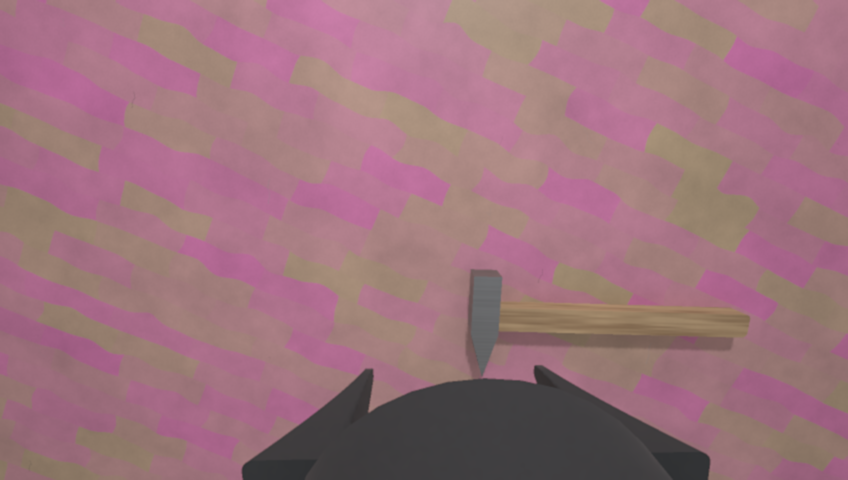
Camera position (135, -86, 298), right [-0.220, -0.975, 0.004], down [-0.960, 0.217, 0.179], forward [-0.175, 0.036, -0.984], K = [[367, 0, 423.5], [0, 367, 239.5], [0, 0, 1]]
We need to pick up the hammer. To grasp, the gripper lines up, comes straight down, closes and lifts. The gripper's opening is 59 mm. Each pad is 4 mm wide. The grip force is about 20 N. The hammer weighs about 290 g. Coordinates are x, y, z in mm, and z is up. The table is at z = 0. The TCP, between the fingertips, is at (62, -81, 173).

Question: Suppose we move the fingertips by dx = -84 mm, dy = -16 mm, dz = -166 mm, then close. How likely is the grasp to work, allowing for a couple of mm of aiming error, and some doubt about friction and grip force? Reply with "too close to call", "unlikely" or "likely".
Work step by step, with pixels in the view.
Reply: Open fingertips: (441, 353) and (511, 352)
Their height above the table: 8 mm
Way in: clear.
The fingers overlap it by 14 mm from their tips.
Width at the pads: 11 mm
Once gripped, the pads press on it about 15° from head-on.
Weight: about 290 g
Center of mass: (502, 314), 39 mm horizontally from the middle of where it's gripped
The pads can hold that.
Answer: likely
